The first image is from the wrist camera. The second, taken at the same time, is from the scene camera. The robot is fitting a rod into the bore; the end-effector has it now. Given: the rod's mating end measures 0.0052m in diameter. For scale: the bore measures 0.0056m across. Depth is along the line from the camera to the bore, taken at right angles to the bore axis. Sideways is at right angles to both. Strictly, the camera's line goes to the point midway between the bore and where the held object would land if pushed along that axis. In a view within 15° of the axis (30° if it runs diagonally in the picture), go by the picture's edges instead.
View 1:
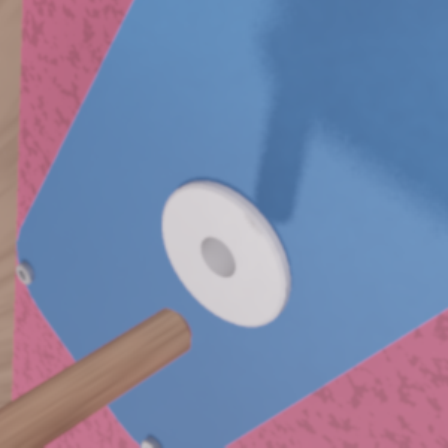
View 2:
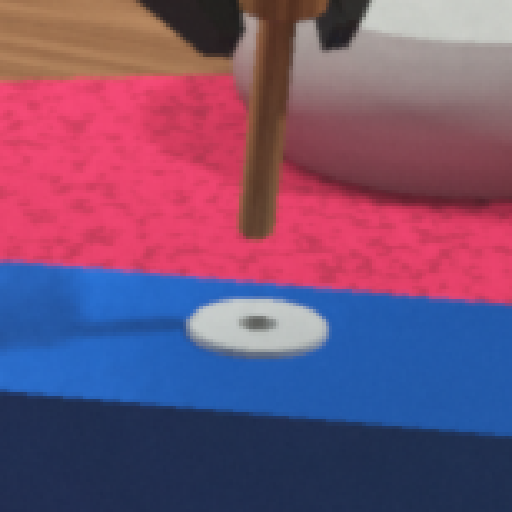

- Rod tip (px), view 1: [181, 326]
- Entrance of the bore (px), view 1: [217, 257]
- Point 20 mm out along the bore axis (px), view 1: [99, 345]
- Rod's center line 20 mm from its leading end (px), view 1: [27, 423]
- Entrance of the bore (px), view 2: [257, 323]
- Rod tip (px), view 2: [255, 235]
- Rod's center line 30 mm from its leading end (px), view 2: [275, 36]
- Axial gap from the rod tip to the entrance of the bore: 11.3 mm
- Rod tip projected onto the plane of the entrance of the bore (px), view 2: [251, 312]
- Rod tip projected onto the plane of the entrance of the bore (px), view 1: [243, 276]
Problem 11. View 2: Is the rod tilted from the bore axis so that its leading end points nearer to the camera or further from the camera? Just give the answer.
Further
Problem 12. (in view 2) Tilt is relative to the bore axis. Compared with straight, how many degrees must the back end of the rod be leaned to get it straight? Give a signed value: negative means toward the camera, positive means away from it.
+6°
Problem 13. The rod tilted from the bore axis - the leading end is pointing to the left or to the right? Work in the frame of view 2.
Left
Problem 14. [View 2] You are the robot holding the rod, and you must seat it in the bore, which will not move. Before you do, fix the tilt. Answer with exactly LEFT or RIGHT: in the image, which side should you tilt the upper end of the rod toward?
LEFT
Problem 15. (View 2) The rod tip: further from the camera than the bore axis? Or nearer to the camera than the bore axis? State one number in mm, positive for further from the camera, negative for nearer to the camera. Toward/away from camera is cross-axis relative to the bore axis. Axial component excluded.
+3.9
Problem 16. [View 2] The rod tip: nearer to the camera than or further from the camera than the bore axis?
Further
